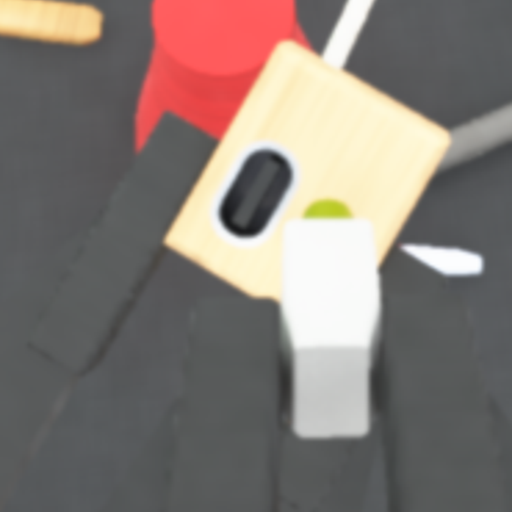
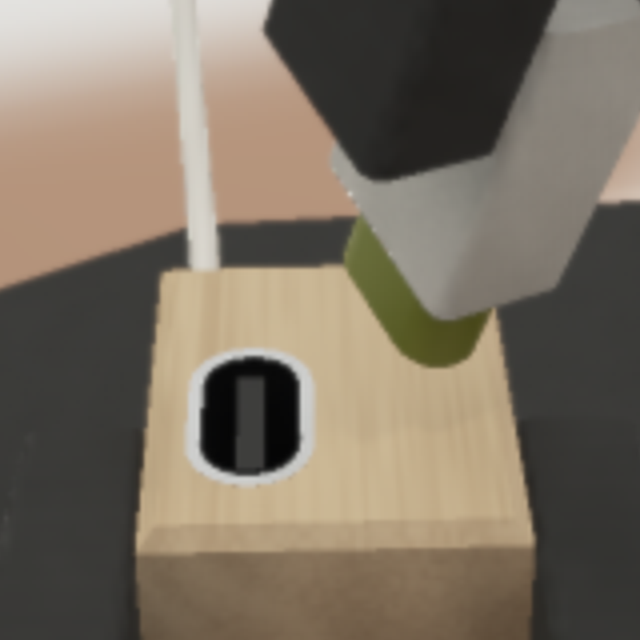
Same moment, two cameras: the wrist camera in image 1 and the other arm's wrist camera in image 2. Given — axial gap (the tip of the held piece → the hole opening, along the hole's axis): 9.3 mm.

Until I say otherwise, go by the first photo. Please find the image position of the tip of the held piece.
(327, 241)

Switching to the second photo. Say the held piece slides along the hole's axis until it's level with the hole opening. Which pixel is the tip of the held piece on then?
(407, 399)

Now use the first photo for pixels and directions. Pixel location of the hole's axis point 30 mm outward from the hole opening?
(220, 230)

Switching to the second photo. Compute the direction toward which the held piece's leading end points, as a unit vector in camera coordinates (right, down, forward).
[-0.23, 0.73, 0.64]

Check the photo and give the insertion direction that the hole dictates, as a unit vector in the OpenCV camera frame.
[0.01, 0.89, 0.46]

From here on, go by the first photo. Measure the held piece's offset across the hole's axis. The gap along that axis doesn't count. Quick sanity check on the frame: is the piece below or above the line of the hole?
Below

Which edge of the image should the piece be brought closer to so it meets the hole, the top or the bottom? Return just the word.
top

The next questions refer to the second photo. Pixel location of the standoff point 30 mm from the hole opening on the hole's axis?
(238, 68)

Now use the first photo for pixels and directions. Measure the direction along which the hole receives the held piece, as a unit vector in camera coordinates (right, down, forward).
[0.06, 0.00, 1.00]

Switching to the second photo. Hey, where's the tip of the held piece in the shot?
(408, 300)

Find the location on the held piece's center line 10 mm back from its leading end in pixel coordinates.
(445, 210)

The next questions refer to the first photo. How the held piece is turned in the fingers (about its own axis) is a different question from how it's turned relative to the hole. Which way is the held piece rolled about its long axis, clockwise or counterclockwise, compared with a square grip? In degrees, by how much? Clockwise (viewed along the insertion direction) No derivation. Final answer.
0°

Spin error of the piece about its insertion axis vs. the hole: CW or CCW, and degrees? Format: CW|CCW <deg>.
CCW 30

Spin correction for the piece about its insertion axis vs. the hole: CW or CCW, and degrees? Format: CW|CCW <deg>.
CW 30

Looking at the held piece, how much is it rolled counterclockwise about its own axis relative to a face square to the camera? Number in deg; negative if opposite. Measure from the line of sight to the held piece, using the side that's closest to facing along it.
-1

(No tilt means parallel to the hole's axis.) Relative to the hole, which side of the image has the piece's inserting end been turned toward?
Left

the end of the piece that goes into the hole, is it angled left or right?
left

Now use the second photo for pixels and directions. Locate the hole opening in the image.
(250, 414)

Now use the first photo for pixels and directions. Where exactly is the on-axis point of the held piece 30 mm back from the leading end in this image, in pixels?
(331, 373)

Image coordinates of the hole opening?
(255, 193)

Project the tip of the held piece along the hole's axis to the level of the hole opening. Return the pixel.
(332, 229)

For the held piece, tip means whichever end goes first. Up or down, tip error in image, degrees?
Up 19°

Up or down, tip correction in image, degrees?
Down 19°
